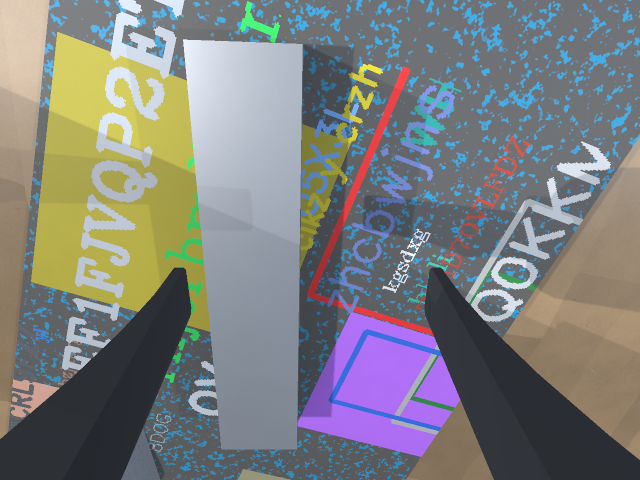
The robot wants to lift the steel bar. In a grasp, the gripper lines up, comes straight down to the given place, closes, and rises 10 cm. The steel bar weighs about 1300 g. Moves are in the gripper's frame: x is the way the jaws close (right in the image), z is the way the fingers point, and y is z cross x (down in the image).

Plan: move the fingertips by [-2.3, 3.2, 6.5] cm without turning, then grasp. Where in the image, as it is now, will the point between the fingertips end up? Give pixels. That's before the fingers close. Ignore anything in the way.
[255, 273]

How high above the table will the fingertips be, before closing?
1.1 cm

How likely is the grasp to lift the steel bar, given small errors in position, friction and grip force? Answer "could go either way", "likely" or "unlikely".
likely
